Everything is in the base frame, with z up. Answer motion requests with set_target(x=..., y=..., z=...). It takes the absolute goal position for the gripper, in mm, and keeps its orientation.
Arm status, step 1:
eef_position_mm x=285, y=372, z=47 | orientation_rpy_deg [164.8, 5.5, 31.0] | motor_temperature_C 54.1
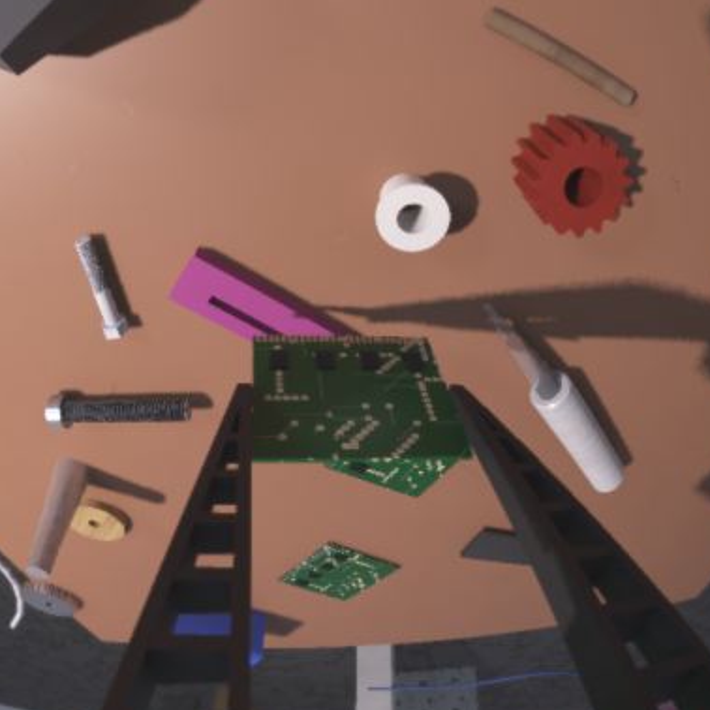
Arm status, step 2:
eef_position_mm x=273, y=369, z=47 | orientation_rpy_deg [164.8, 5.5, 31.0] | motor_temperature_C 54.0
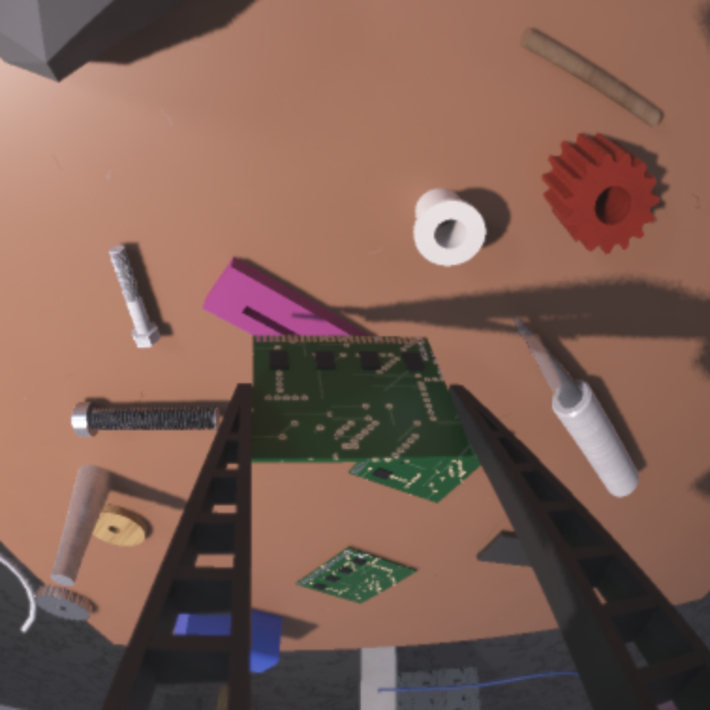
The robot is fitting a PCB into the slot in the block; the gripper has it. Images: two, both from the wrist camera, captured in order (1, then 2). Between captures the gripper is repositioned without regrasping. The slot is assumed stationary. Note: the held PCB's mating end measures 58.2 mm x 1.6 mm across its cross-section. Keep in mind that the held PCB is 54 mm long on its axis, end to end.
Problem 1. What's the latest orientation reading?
[164.8, 5.5, 31.0]
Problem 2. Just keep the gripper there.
set_target(x=273, y=369, z=47)
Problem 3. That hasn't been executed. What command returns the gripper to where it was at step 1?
set_target(x=285, y=372, z=47)
